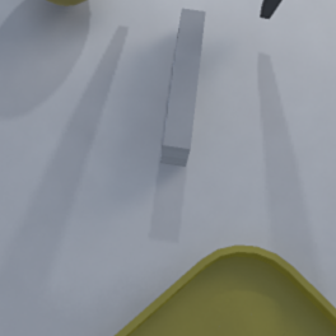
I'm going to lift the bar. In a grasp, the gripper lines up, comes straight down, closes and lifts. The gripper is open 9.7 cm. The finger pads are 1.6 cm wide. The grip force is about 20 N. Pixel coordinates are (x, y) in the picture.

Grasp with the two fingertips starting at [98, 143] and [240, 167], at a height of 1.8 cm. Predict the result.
It's held firmly, and lifts cleanly.
